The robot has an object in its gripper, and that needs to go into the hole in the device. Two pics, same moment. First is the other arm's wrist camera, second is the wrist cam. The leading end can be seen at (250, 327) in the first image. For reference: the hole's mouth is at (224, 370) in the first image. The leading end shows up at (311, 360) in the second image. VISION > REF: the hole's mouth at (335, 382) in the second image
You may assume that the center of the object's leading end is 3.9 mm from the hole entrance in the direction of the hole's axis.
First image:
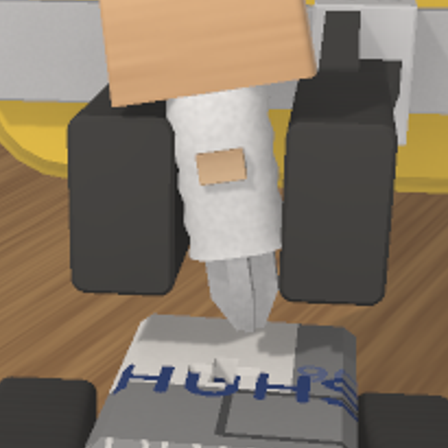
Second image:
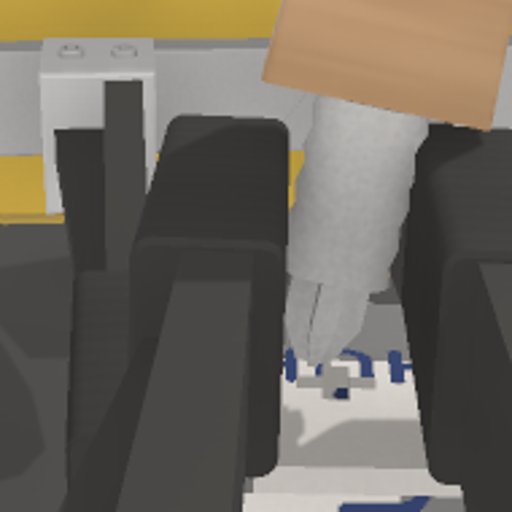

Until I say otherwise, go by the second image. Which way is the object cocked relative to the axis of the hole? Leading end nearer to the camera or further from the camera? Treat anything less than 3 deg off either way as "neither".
neither
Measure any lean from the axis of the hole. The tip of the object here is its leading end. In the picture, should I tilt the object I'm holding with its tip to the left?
No
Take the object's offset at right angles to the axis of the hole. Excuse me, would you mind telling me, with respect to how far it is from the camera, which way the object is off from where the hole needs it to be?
Too near the camera
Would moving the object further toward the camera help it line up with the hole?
No
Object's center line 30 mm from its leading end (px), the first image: (209, 50)
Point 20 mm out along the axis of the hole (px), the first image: (233, 189)
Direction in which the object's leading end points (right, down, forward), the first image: [0.16, 0.89, 0.43]
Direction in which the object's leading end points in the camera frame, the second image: [-0.22, 0.93, 0.31]
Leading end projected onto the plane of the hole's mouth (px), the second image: (310, 397)
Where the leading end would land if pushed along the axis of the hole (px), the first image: (248, 360)
